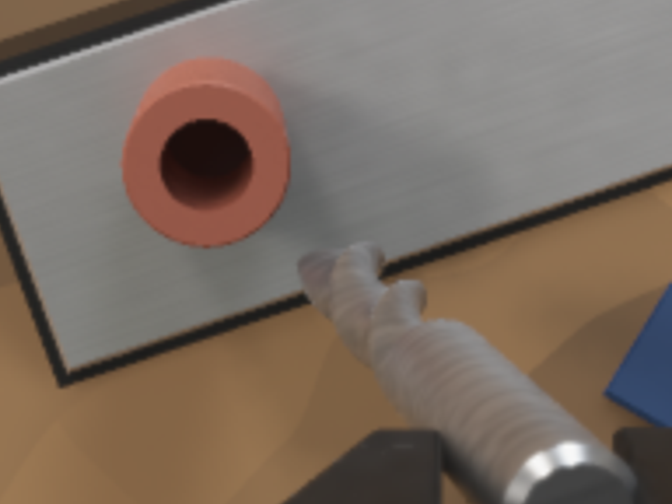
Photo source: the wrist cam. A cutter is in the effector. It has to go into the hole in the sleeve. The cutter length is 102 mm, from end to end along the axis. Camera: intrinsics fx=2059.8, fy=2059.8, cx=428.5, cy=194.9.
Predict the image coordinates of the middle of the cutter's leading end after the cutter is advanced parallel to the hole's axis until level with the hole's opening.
(338, 263)
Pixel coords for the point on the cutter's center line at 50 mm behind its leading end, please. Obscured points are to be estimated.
(424, 358)
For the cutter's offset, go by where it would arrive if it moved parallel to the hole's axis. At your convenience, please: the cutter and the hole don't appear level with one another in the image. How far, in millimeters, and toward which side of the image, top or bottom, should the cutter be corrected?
Toward the top, 12 mm
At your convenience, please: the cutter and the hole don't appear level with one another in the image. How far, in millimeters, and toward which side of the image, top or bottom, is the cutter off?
Toward the bottom, 12 mm
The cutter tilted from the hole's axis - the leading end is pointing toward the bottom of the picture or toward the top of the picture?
Down
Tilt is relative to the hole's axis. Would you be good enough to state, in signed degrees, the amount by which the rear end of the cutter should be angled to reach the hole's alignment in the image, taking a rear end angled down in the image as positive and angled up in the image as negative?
+2°
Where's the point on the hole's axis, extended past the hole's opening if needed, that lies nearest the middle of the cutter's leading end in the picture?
(206, 168)
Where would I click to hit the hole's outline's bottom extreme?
(207, 211)
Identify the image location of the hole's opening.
(206, 165)
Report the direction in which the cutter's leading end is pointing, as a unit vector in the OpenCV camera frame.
[-0.20, -0.13, 0.97]
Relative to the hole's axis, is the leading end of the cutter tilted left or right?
Left
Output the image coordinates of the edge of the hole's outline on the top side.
(205, 118)
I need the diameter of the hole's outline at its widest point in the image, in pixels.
94 px
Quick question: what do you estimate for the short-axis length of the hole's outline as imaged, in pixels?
92 px
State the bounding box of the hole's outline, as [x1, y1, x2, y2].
[159, 118, 253, 211]
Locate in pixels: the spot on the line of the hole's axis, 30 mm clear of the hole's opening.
(201, 209)
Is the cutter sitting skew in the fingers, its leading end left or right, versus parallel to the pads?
Left
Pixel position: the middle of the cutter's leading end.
(339, 267)
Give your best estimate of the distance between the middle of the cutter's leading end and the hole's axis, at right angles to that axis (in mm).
19 mm
